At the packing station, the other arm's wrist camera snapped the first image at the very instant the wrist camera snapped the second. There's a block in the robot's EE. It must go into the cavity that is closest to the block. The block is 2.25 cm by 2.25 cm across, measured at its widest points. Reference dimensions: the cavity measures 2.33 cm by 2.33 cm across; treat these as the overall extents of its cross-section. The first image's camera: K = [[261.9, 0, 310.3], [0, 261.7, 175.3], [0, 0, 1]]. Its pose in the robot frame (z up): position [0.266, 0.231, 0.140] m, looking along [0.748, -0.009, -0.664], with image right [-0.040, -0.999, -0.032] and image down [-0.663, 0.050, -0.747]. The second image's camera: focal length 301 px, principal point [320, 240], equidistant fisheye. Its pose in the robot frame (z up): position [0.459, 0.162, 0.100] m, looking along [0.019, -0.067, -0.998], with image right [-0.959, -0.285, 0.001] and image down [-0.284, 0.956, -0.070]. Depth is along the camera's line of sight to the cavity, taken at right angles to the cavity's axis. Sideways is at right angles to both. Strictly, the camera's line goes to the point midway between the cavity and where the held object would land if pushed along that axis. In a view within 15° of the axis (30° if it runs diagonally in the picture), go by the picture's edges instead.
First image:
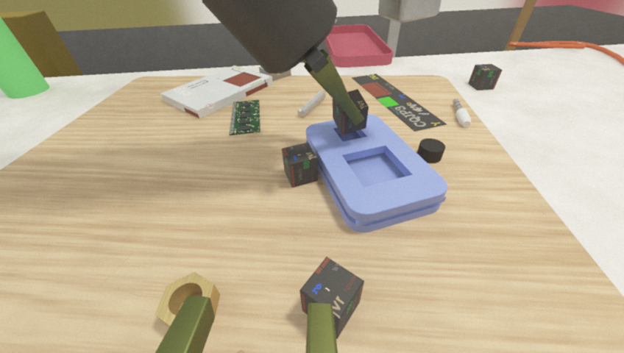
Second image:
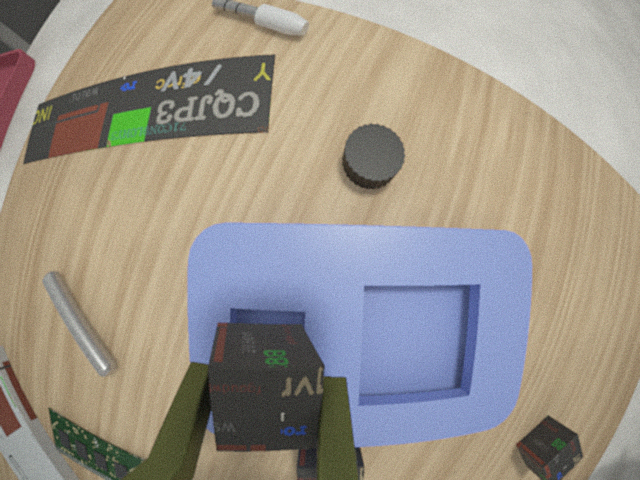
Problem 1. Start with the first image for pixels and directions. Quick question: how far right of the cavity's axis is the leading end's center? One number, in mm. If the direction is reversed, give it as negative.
-1
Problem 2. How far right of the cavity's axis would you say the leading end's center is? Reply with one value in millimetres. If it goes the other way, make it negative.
-1
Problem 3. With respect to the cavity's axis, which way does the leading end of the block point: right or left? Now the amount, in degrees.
Right, 1°
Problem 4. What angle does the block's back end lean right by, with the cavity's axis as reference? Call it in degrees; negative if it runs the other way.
-1
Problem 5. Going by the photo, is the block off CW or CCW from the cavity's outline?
It's off 2° CW.
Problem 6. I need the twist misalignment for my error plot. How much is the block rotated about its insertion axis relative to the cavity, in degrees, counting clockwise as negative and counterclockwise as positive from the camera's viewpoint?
-2°
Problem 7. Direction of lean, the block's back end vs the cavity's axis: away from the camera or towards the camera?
Towards
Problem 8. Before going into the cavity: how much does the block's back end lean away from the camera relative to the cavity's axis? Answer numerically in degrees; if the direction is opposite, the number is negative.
-16
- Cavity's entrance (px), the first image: [349, 132]
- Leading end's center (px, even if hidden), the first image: [348, 123]
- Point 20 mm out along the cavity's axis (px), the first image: [351, 112]
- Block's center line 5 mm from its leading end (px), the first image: [349, 119]
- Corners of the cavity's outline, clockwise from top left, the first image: [333, 128], [356, 123], [367, 136], [342, 141]
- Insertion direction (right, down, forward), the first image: [0.03, 0.75, 0.66]
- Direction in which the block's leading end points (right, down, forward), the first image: [0.09, 0.53, 0.84]
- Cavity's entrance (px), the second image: [266, 346]
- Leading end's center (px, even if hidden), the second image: [259, 360]
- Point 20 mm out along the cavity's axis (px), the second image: [252, 369]
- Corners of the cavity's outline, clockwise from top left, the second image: [229, 307], [305, 311], [304, 383], [231, 378]
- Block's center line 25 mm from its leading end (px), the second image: [267, 413]
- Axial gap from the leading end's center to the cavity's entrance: 9 mm
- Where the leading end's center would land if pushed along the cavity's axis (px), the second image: [265, 350]
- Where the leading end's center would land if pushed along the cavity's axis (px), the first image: [348, 132]
